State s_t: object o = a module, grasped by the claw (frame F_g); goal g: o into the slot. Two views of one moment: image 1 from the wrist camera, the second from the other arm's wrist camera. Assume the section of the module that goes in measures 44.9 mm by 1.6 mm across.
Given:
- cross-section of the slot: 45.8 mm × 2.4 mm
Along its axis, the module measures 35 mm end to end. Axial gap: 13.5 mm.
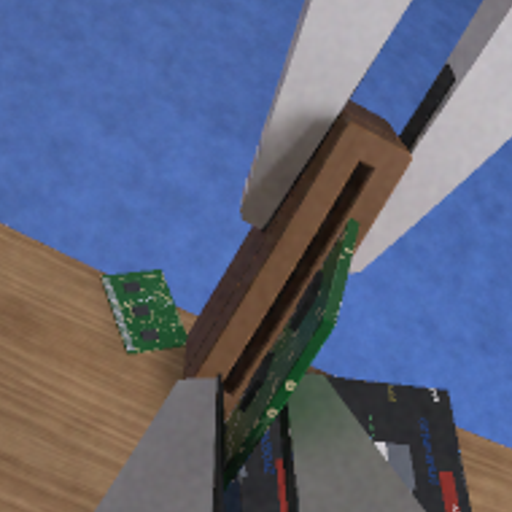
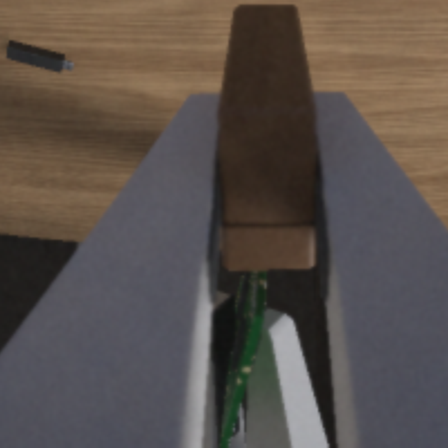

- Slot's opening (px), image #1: [292, 285]
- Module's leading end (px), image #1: [280, 342]
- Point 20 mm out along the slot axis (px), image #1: [301, 342]
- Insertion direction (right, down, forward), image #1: [0.02, -0.22, 0.97]
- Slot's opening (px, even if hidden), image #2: [267, 180]
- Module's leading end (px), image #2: [264, 235]
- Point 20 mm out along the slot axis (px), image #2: [268, 277]
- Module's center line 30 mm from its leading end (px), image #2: [236, 350]
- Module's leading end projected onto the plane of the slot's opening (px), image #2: [263, 169]
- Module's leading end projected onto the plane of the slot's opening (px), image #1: [276, 304]
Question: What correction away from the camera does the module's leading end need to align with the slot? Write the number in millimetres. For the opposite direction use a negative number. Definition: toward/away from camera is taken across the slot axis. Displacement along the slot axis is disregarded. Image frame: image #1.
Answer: -3
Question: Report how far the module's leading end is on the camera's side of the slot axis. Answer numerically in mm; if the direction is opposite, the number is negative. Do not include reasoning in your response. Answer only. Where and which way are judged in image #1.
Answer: -3
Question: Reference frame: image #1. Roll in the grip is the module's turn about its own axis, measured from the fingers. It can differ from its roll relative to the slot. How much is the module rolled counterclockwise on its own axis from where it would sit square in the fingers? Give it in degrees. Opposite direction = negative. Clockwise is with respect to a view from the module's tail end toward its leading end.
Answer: -29.7
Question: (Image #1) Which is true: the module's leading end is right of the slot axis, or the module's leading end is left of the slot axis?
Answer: Left
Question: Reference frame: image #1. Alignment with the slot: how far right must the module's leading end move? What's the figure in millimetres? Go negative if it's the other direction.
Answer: 3
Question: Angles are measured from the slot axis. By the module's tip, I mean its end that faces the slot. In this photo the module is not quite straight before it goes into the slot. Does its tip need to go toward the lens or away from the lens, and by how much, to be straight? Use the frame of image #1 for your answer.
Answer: Toward the lens, 3.0°
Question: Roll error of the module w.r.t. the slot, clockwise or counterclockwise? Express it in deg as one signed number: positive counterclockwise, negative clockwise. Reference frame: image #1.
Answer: 1.6
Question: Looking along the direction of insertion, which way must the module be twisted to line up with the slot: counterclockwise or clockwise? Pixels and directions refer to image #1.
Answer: clockwise
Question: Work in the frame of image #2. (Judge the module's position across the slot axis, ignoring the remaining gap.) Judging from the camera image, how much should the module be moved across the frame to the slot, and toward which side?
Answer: 1 mm toward the right
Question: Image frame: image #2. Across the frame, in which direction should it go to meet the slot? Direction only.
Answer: right
